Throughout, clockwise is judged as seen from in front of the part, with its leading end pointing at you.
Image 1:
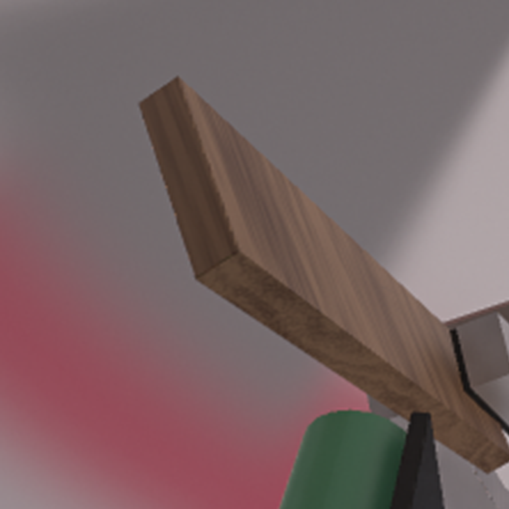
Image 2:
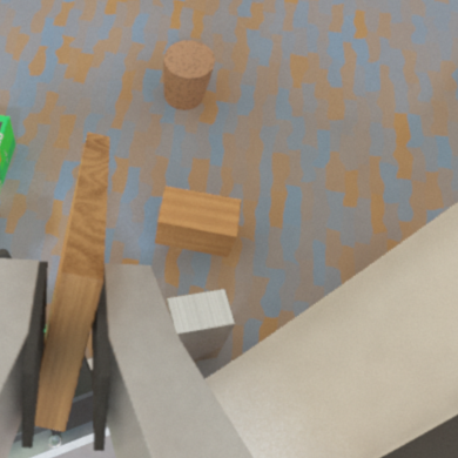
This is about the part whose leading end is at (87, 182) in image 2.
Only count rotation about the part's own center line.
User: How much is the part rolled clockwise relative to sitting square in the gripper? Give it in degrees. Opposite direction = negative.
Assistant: -9

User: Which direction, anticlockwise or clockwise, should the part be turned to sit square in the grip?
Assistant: Clockwise
